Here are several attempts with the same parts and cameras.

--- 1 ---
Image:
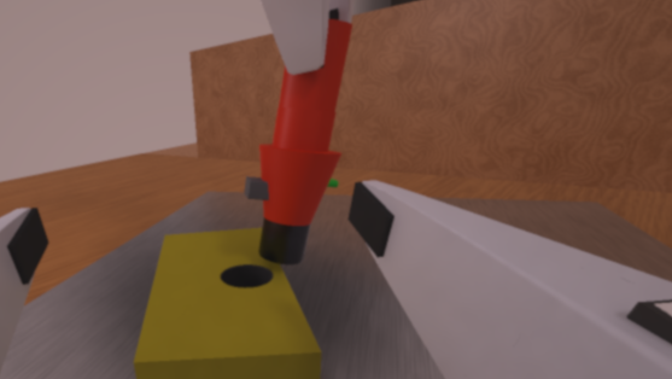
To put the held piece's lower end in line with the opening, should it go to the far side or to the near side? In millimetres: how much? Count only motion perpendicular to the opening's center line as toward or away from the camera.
10.2 mm to the near side
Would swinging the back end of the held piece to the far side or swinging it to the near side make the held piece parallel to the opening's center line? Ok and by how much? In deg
4 deg to the near side
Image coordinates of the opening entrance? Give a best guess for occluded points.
(246, 275)
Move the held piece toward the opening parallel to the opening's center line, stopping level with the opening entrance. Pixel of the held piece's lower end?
(280, 265)
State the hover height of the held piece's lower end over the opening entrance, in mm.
4.9

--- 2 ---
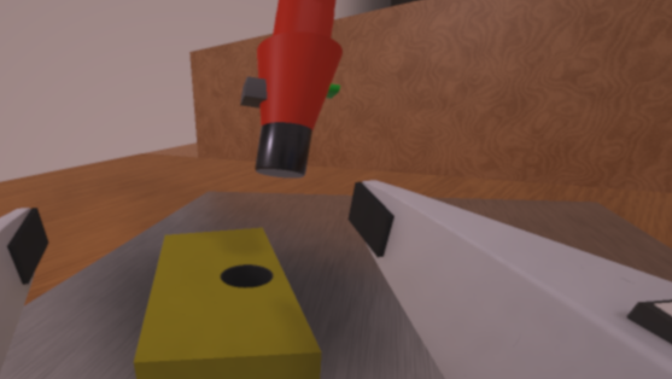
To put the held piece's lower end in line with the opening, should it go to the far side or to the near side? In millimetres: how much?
5.3 mm to the near side
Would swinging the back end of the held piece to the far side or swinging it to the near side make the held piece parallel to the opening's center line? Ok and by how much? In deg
21 deg to the near side
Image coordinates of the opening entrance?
(246, 275)
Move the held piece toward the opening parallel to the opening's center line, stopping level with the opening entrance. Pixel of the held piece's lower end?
(279, 270)
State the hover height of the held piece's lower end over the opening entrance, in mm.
45.9

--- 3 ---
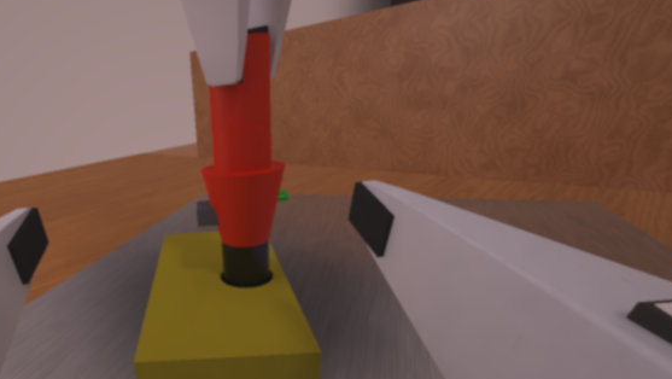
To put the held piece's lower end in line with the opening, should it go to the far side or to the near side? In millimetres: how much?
0.0 mm
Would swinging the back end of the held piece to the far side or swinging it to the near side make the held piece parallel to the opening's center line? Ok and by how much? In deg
0 deg
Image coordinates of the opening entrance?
(246, 275)
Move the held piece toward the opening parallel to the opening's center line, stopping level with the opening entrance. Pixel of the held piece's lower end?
(246, 275)
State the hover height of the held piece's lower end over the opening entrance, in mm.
0.1
